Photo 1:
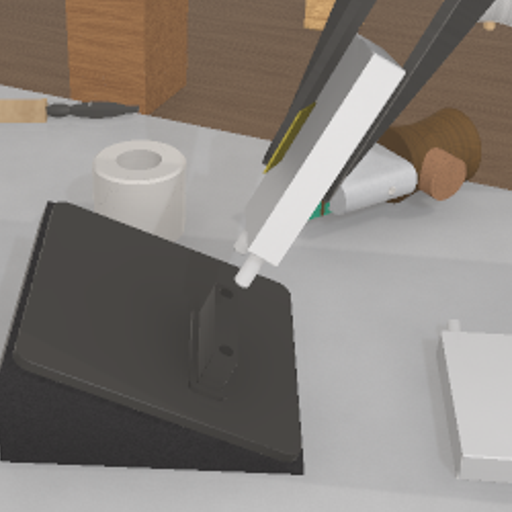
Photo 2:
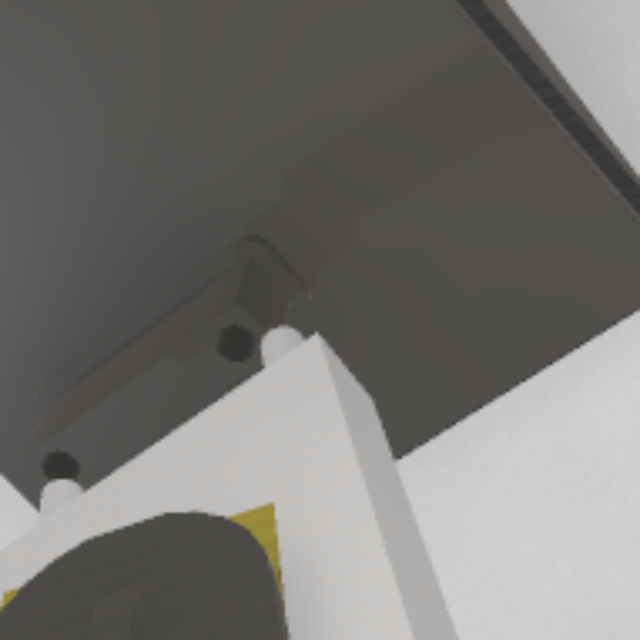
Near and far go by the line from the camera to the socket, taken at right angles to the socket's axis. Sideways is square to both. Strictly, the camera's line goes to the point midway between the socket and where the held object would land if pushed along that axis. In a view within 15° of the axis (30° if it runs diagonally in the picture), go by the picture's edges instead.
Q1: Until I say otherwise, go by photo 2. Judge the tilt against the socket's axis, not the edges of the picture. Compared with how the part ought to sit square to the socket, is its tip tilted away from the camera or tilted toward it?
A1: Away from the camera
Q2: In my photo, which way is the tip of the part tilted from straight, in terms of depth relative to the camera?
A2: Away from the camera
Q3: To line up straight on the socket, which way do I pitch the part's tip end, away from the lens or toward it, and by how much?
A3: Toward the lens, 7°
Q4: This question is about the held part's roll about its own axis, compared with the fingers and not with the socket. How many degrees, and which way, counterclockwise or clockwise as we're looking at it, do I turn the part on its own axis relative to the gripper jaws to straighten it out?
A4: 15 degrees clockwise
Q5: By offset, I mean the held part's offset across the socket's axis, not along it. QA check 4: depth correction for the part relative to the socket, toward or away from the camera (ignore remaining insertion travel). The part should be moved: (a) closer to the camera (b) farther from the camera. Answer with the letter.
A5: b
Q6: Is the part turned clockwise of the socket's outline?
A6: Yes.
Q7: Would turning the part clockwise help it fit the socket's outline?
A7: No.
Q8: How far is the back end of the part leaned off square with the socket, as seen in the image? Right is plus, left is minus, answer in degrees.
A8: 12°
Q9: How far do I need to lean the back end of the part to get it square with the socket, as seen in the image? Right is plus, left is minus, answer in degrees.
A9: -12°
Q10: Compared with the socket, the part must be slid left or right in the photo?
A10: Left
